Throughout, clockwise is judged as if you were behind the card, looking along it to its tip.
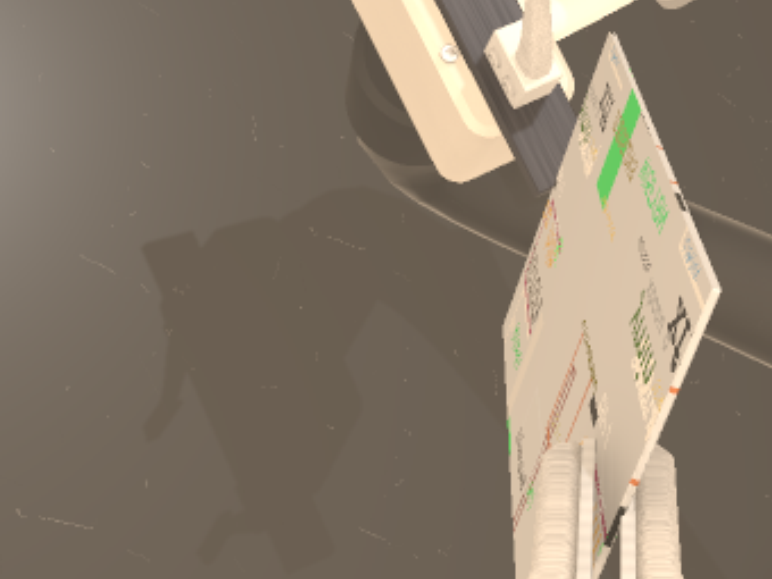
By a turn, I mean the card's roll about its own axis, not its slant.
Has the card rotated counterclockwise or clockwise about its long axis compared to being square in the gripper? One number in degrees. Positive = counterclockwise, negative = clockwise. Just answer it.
-19

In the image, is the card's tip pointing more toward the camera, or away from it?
Away
